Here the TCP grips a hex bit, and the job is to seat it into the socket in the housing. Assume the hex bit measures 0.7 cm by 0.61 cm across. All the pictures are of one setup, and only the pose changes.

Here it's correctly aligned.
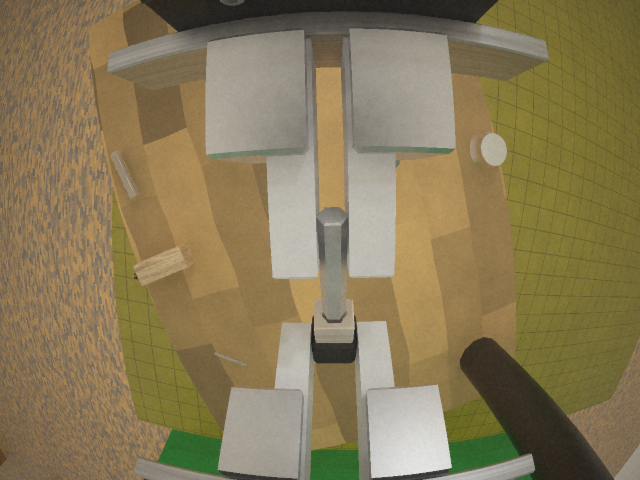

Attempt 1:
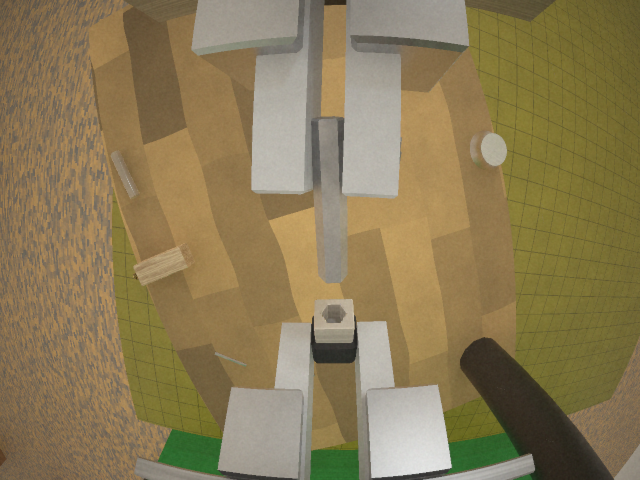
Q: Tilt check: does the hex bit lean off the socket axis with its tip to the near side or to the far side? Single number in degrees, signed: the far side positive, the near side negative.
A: -15.3

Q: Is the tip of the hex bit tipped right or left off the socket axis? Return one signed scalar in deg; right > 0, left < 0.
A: 0.6

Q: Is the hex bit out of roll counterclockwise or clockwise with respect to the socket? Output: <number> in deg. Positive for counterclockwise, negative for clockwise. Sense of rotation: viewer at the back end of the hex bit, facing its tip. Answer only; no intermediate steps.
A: 2.0

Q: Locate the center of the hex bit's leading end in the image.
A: (333, 276)

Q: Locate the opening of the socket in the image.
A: (333, 312)

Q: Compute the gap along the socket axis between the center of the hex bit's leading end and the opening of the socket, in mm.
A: 21.3 mm

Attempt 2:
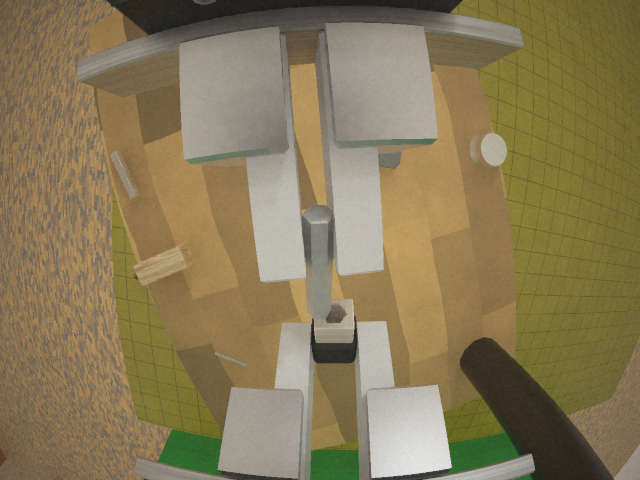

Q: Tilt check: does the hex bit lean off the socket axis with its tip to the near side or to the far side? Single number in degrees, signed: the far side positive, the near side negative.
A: 0.1

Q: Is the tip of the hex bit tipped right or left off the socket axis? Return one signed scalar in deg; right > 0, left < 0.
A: -2.4

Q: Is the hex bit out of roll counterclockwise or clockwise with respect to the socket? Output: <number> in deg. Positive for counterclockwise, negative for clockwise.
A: 5.0

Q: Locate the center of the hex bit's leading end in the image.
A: (318, 311)

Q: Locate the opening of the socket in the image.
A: (333, 312)

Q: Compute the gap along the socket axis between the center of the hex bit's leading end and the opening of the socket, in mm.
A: 1.9 mm
